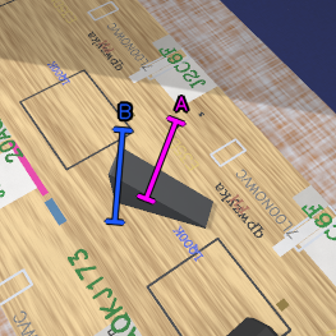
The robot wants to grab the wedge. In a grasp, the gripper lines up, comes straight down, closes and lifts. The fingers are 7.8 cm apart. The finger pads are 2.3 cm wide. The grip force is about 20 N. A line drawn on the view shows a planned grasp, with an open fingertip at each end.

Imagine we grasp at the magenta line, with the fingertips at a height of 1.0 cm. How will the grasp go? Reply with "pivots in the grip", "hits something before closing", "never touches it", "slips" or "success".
hits something before closing
